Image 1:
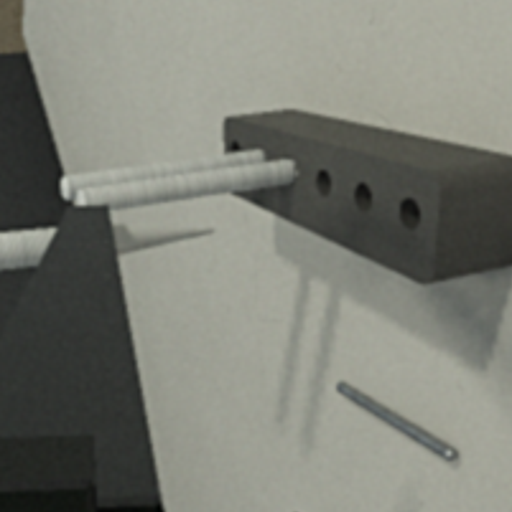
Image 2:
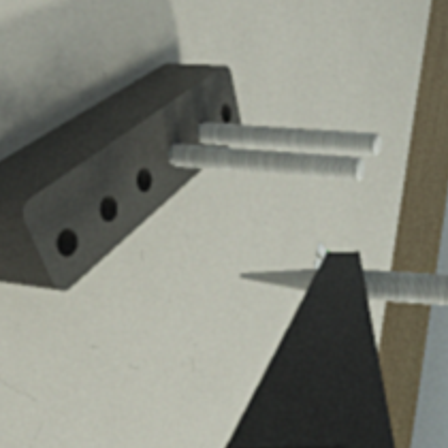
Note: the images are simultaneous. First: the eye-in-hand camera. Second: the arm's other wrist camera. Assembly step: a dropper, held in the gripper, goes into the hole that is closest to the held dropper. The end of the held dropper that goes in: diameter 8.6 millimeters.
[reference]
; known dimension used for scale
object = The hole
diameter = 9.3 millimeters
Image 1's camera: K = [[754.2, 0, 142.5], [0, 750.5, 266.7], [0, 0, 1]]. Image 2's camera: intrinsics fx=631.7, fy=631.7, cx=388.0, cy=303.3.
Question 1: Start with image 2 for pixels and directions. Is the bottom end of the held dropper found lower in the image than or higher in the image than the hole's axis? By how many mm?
Lower, 3.7 mm
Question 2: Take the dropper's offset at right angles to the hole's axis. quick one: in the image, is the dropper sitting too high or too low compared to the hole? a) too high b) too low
b
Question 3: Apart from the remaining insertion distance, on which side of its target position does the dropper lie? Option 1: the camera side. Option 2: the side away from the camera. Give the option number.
2
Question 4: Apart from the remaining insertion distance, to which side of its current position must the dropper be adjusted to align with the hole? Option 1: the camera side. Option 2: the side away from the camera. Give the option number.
1
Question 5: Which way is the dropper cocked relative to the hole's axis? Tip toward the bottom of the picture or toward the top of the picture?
Down
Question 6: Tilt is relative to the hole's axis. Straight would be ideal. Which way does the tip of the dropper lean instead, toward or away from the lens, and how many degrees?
Toward the lens, 6°
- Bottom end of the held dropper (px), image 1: (213, 229)
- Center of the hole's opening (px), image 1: (409, 213)
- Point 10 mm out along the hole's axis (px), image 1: (379, 219)
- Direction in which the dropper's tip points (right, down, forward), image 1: [0.98, -0.11, 0.19]
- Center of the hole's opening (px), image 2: (67, 242)
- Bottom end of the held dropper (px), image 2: (240, 275)
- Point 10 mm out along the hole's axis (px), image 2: (93, 245)
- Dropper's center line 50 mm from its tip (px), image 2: (403, 286)
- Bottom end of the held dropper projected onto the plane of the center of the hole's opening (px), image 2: (73, 254)
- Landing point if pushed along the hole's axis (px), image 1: (409, 196)
